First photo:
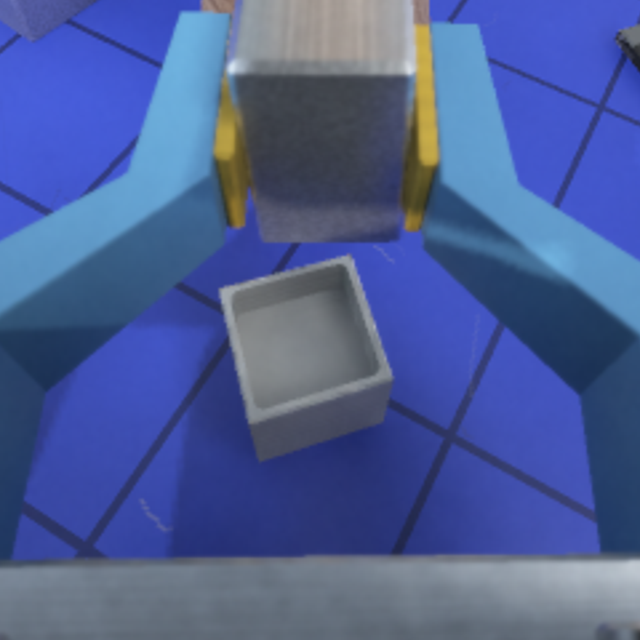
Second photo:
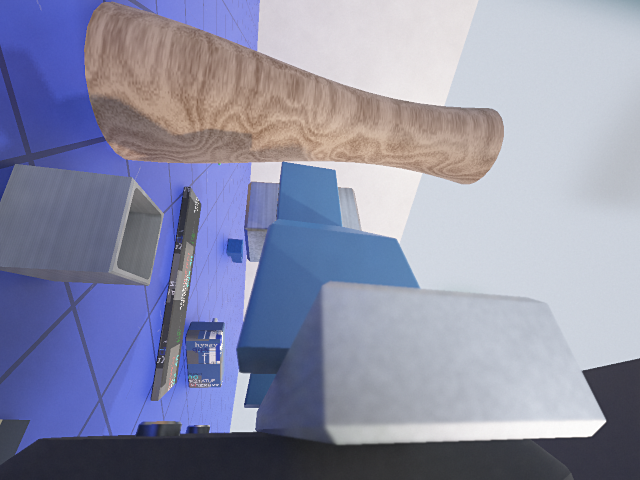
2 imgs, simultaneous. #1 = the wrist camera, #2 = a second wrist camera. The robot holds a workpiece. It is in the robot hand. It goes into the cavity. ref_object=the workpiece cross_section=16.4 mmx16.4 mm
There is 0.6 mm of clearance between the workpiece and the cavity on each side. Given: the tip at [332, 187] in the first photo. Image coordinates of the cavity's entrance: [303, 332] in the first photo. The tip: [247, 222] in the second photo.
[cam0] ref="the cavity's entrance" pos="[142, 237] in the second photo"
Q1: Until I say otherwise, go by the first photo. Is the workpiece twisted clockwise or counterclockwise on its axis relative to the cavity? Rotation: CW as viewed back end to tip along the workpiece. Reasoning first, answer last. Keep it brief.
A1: Across its tip, its midline runs from [272, 187] to [391, 187]
Matched to the cavity, that would run from [273, 202] to [388, 173]
So it's rolled about 17° clockwise
Answer: clockwise
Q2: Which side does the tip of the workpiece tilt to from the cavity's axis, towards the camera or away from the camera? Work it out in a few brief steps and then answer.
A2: If it were straight, the workpiece would be seen about 33° from end-on
It's seen about 35° from end-on
Its back end leans 35 - 33 = 2° away from the camera, so its tip points towards the camera
Answer: towards
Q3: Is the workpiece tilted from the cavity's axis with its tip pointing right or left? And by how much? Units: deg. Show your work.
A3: Tip at [332, 187]
20 mm back along its center line: [327, 75]
If it were straight, that would be at [335, 80]
The difference has a component of 8.5 px left
At about 9.93 px/mm, that's 8.5 / 9.93 = 0.9 mm
Its back end leans asin(0.9 / 20) = 3° that way, so its tip points right
Answer: right, 3°
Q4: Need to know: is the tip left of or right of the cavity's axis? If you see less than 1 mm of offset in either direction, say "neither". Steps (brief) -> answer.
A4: Tip at [332, 187], cavity at [303, 332]
Gap along the axis ≈ 22.5 mm
Pushed straight in, it lands at [329, 270]
Its miss has a component of 26.1 px right
Scale that way ≈ 6.99 px/mm
Offset = 26.1 / 6.99 = 3.7 mm
Answer: right
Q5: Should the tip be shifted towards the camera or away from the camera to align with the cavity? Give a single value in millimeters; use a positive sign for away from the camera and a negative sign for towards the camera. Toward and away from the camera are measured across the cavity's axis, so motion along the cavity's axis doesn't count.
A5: -9.4
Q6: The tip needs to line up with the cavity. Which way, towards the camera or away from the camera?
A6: towards
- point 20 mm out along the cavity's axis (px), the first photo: [301, 267]
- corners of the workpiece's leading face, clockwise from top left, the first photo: [276, 141], [390, 141], [393, 239], [268, 239]
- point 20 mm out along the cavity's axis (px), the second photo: [232, 244]
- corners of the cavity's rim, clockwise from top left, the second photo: [135, 185], [162, 215], [149, 280], [115, 267]
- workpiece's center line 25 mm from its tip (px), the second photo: [336, 226]
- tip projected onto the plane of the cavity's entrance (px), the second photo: [158, 214]
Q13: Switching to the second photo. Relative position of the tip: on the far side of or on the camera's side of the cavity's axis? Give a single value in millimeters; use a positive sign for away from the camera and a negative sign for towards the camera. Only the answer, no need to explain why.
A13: 8.3
